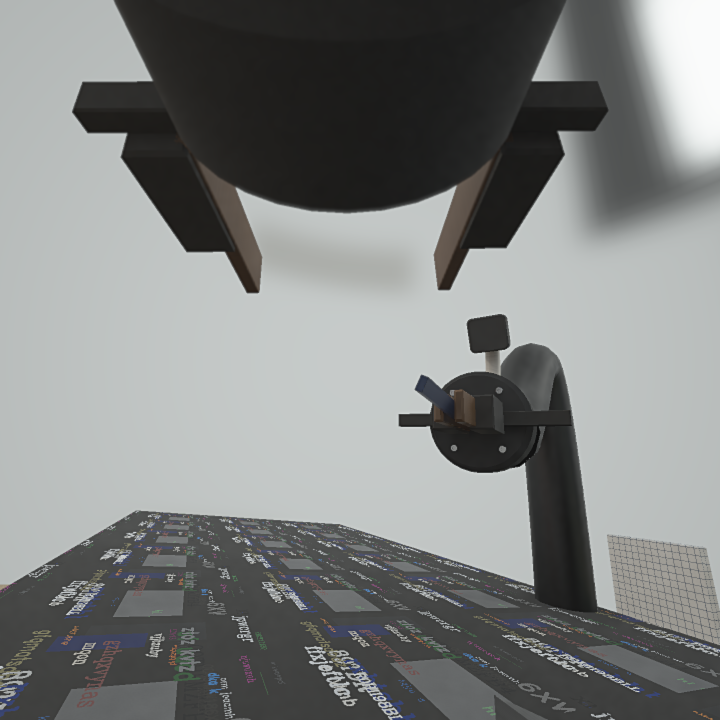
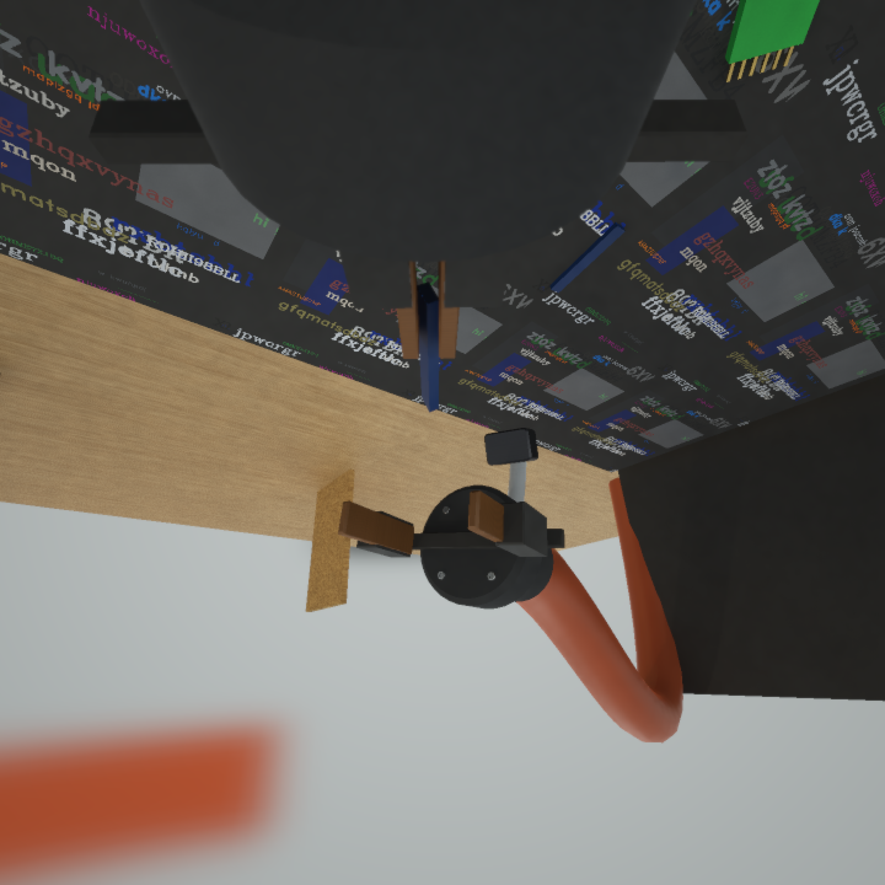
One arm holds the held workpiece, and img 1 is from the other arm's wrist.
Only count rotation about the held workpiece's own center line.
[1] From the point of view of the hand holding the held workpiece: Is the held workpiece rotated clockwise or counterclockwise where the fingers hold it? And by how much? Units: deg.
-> Counterclockwise, 23°
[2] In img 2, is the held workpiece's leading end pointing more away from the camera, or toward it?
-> Away
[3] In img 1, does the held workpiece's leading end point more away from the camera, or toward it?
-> Toward
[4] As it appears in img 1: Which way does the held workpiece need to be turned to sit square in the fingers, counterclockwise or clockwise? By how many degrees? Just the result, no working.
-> Counterclockwise, 23°
